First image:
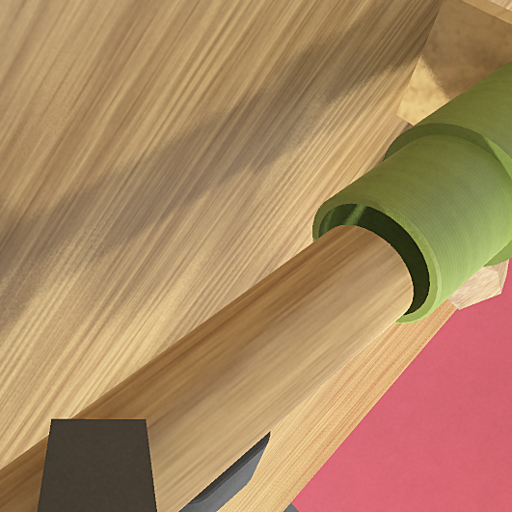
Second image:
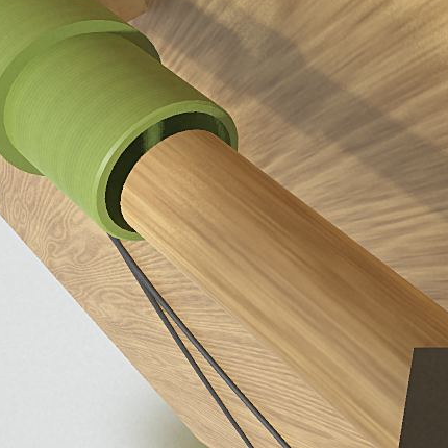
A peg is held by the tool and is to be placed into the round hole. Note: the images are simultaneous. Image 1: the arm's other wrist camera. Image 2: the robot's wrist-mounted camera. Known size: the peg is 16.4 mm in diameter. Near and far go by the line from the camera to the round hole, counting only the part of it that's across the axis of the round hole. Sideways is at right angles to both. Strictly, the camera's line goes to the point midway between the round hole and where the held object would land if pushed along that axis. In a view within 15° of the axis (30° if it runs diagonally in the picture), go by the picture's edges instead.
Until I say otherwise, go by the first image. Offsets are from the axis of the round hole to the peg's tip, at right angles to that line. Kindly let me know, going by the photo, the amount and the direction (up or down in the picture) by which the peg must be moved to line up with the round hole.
Up, 0.8 mm
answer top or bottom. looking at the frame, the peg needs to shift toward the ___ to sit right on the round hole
top
